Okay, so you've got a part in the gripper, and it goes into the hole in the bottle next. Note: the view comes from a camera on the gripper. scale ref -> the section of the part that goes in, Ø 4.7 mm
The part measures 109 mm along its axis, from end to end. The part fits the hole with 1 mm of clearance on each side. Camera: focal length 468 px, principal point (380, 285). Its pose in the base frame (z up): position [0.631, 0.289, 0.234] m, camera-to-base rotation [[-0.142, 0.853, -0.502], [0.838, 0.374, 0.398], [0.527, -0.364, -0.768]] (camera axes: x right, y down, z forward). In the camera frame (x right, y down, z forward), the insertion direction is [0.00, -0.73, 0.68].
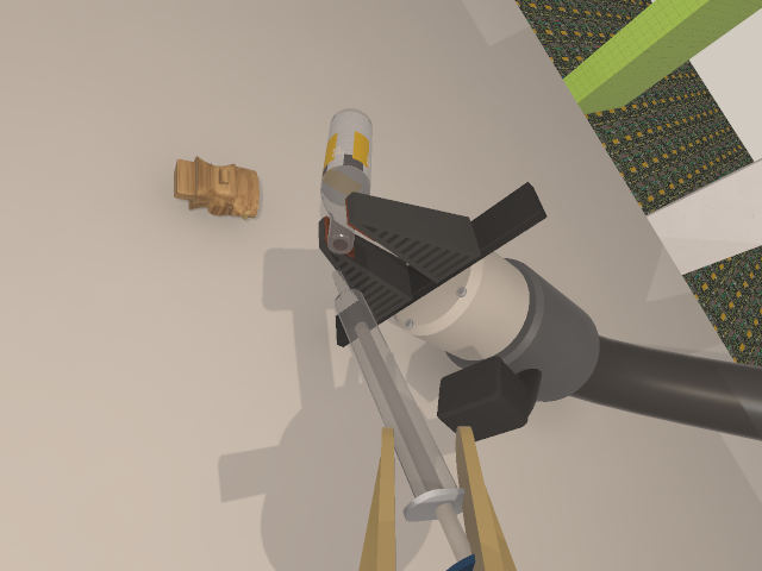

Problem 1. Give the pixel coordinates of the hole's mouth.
(340, 245)
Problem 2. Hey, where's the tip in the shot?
(336, 273)
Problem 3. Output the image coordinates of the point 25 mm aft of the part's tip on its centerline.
(356, 317)
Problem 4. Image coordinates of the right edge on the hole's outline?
(348, 245)
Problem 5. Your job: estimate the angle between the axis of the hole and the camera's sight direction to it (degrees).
42
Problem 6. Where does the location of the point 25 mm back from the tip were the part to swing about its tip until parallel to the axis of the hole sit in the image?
(331, 324)
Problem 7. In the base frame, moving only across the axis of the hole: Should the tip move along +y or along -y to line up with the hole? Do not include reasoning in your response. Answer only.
+y
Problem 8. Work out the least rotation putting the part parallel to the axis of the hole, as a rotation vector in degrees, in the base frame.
[4, 15, -14]
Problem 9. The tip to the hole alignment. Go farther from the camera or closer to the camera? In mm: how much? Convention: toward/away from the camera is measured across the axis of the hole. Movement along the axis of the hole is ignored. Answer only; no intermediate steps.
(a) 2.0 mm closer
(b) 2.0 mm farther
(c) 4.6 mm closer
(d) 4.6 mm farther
d
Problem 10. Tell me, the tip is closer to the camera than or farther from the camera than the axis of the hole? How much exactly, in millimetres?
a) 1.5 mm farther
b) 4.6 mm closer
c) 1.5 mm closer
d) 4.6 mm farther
b
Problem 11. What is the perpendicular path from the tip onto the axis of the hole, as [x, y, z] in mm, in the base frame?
[1.0, 2.4, -3.8]
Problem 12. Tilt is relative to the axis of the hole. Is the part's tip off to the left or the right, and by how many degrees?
The left, 20°
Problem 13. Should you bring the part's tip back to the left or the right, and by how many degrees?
The right, 20°
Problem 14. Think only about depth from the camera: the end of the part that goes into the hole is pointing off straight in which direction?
Away from the camera
